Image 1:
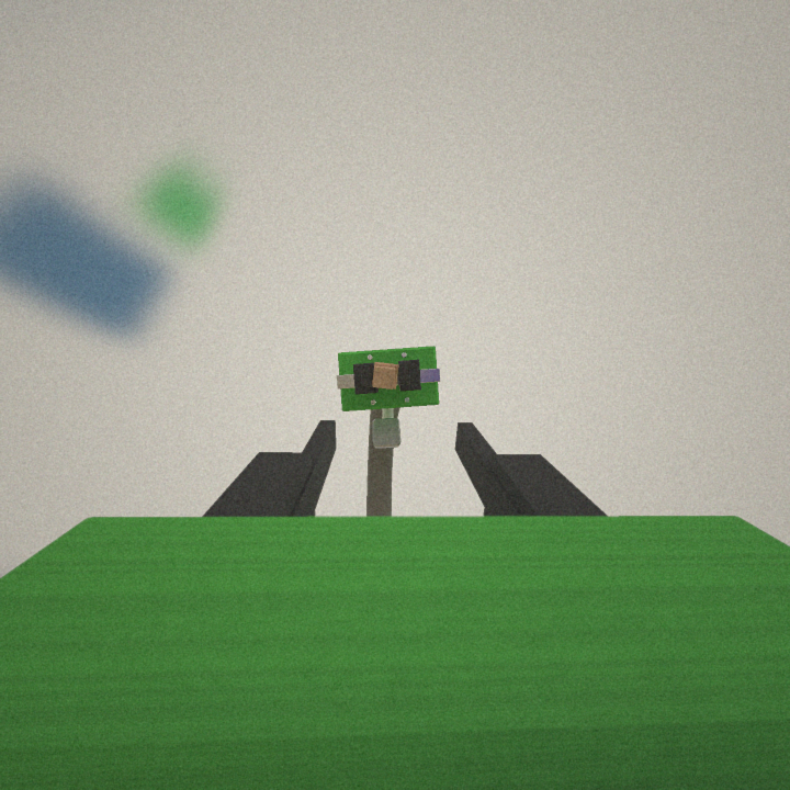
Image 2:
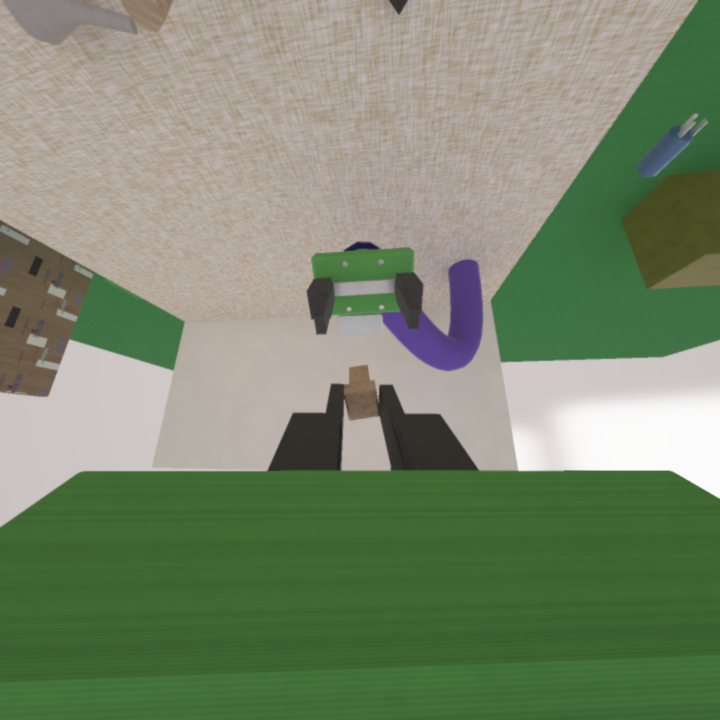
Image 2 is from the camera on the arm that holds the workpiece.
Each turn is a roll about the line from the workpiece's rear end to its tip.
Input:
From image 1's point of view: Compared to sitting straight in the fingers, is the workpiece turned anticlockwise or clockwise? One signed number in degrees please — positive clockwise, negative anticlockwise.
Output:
11

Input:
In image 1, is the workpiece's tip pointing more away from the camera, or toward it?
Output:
Toward
